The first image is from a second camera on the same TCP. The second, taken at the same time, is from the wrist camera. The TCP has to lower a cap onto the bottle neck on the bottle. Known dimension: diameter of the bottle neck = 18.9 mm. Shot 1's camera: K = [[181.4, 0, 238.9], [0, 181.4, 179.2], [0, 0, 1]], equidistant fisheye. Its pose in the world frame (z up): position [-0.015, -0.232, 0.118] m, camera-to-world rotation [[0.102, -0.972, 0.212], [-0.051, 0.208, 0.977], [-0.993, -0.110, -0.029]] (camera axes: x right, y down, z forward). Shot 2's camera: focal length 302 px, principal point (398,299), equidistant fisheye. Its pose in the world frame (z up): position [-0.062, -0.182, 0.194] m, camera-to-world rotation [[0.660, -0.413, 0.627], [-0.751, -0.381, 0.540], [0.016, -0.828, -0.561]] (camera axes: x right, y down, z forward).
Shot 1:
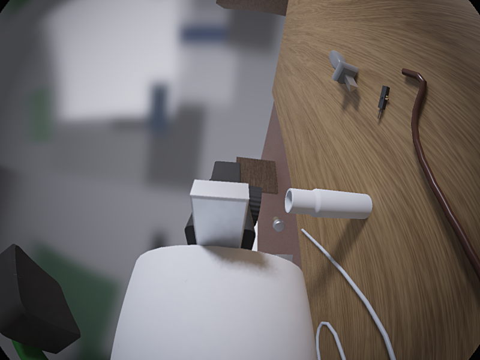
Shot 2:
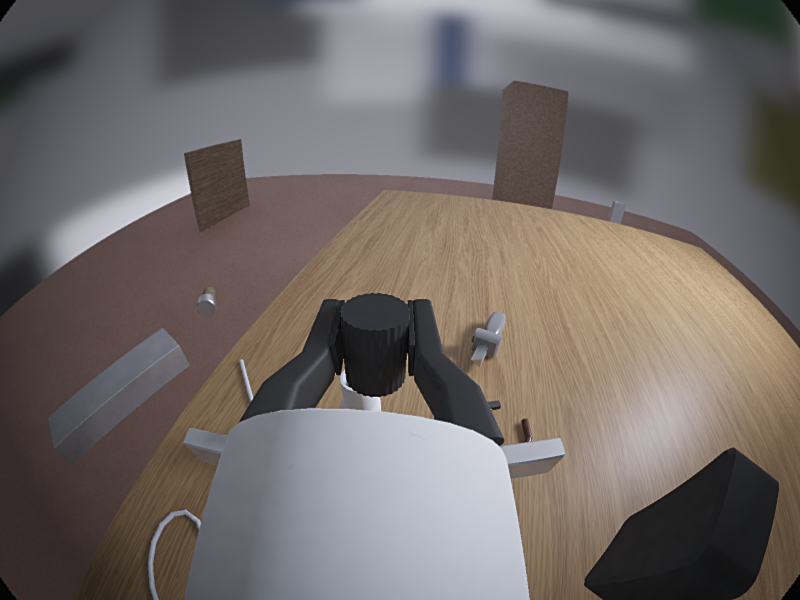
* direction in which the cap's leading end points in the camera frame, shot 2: [-0.04, 0.86, 0.50]
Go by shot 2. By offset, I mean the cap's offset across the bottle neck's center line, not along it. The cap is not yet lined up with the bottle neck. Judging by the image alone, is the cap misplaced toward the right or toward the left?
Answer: Toward the right
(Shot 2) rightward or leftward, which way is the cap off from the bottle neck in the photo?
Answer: rightward
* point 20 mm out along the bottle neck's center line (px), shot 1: (262,198)
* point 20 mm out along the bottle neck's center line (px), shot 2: (354,349)
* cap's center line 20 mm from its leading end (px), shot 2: (375,335)
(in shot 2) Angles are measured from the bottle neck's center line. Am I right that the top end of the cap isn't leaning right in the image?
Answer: No
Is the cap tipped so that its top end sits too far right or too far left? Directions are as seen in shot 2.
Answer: right
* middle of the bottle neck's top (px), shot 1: (288,200)
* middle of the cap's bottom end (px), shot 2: (375,375)
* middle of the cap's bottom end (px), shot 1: (257,207)
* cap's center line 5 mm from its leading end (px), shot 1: (249,205)
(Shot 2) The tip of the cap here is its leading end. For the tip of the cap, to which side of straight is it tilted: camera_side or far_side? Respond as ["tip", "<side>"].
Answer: ["tip", "camera_side"]
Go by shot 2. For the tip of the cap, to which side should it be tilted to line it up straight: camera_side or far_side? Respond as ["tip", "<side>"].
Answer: ["tip", "far_side"]
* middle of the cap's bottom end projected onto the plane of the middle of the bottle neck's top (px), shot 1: (298,210)
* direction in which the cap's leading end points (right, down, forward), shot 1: [0.99, 0.17, -0.01]
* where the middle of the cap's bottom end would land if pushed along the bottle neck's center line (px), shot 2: (377,412)
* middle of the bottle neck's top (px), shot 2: (357,377)
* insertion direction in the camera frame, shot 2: [-0.02, 0.83, 0.56]
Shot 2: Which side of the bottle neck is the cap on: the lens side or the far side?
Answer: the lens side
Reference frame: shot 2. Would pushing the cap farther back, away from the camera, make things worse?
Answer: No
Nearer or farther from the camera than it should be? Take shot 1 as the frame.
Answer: nearer
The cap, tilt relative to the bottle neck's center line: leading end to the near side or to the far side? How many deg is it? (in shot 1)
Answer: near side, 2°
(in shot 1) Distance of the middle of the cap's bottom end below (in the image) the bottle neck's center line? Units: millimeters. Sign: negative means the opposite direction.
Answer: 6.2
